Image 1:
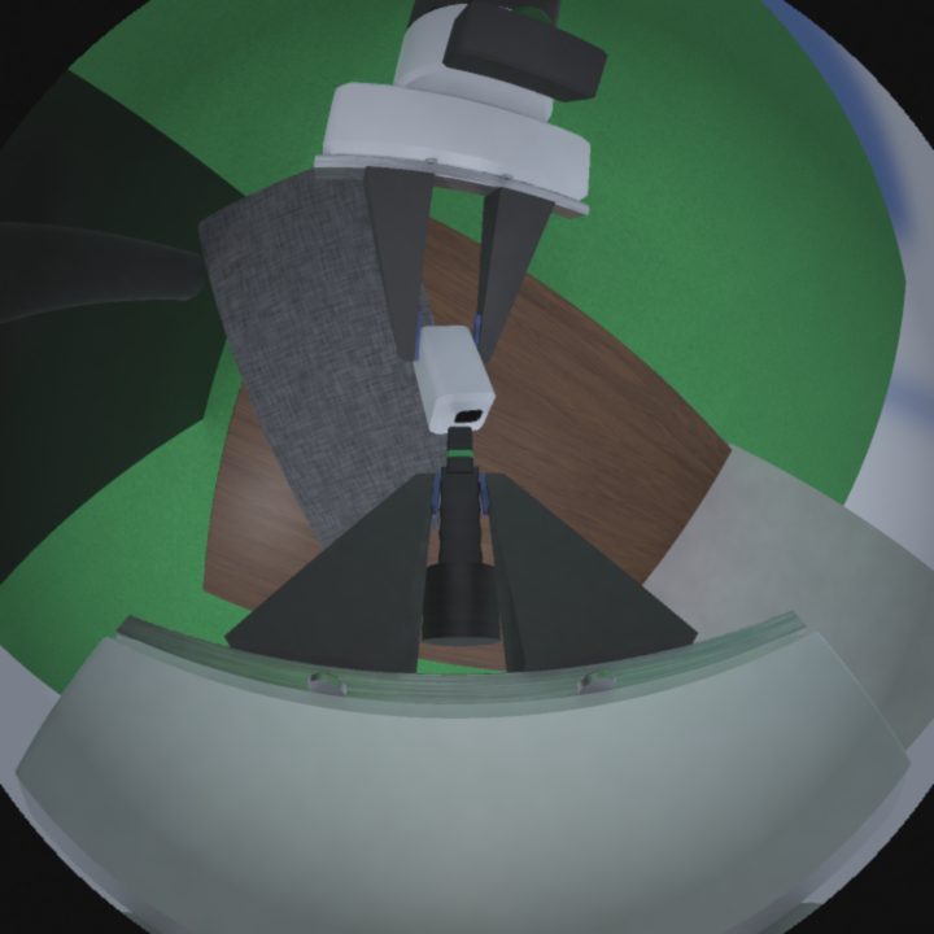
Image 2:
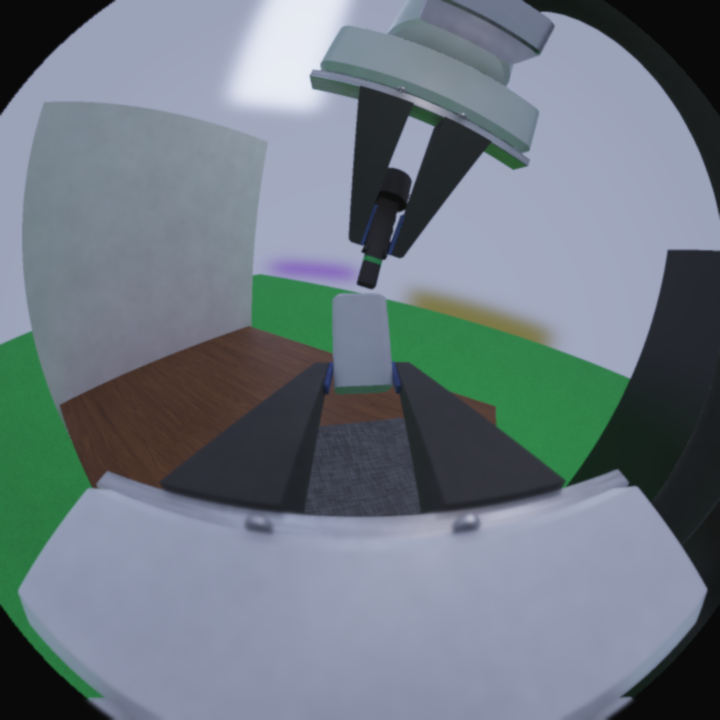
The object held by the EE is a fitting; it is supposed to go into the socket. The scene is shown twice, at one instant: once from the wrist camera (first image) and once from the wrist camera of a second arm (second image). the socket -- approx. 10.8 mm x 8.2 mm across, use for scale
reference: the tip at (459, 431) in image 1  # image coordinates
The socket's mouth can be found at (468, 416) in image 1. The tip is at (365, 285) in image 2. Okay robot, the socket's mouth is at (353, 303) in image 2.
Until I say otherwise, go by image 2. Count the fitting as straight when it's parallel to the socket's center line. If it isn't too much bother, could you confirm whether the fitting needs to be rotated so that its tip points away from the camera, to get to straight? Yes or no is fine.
No
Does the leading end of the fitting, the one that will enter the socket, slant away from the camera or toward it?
away
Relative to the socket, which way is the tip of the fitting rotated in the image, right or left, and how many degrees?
Left, 17 degrees
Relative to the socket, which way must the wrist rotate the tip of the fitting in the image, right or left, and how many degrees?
Right, 17 degrees
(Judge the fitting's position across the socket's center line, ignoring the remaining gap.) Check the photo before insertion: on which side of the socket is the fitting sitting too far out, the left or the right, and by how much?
The right, 6.7 mm
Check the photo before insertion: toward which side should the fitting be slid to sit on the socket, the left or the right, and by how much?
The left, 6.7 mm
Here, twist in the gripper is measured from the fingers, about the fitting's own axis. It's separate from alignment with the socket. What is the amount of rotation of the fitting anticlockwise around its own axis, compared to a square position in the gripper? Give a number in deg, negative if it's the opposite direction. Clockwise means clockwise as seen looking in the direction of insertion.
0
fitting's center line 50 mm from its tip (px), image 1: (460, 554)
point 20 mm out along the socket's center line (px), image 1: (482, 459)
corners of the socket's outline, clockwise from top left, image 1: (458, 411), (483, 409), (478, 421), (454, 423)
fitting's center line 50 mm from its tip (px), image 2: (386, 209)
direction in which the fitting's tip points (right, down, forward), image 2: [-0.24, 0.96, -0.12]
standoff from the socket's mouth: 8.5 mm
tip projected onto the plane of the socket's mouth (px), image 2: (366, 300)
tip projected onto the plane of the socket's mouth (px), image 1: (454, 414)
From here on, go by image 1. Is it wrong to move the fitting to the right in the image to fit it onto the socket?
No
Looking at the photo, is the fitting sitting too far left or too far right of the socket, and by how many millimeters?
Too far left, 5.0 mm
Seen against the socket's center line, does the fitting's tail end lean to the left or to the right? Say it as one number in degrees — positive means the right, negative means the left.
-12
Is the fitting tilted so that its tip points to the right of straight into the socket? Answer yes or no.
yes
